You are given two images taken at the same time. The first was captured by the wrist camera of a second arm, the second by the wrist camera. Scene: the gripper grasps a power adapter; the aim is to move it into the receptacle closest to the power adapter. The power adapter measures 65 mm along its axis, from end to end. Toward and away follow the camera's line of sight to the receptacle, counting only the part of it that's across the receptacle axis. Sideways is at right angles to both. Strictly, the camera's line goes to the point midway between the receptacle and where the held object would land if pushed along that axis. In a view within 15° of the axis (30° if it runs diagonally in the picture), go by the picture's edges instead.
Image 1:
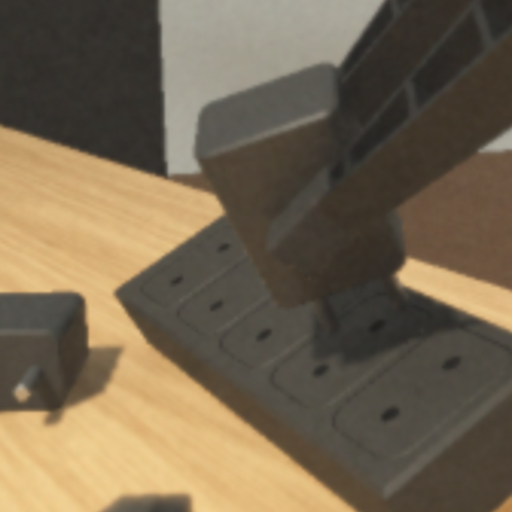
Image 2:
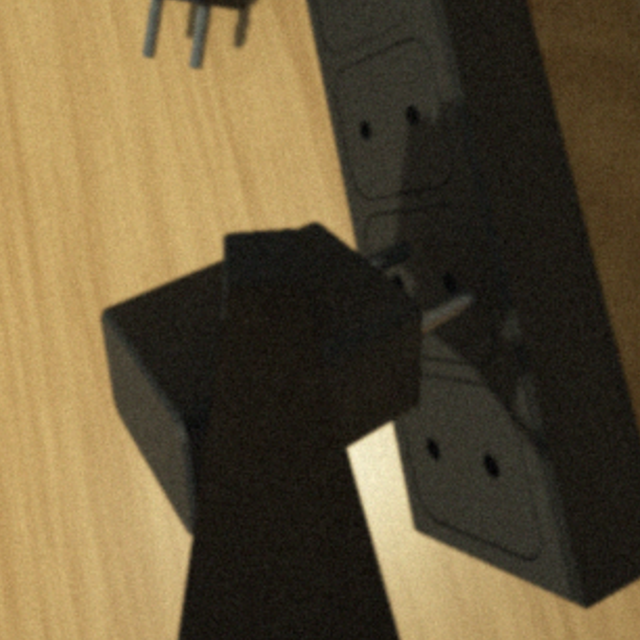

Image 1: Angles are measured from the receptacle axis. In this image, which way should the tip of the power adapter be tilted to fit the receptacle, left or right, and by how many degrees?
Right, 2 degrees
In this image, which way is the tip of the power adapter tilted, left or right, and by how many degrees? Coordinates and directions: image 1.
Left, 2 degrees
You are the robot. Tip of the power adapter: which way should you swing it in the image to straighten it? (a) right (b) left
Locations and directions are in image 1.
a
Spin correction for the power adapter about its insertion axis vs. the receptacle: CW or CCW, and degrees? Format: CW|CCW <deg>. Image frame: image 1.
CCW 33
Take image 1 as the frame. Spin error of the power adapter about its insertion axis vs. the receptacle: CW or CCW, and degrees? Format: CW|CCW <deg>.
CW 33
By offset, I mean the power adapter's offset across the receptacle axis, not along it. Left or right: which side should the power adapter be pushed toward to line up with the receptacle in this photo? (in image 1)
left
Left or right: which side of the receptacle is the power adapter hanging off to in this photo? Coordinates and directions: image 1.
right
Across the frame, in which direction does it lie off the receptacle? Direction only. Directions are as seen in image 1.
right
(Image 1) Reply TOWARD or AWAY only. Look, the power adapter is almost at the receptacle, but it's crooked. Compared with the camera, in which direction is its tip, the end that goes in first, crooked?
AWAY
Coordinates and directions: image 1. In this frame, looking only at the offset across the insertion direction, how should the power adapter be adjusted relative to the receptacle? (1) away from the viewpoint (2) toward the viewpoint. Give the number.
2
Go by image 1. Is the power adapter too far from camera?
Yes
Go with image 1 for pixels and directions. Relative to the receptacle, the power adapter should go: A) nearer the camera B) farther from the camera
A
